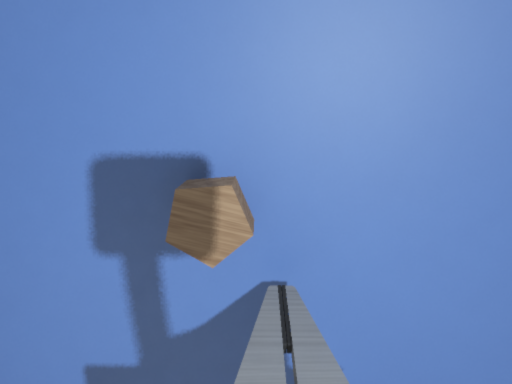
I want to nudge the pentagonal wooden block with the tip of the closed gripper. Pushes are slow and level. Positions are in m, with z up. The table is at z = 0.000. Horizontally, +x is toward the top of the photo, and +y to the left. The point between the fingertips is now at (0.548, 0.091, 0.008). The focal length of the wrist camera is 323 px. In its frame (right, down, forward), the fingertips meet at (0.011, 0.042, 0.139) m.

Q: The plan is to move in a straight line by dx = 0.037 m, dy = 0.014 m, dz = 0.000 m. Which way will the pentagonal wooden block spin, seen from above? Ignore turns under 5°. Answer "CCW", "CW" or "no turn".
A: CCW
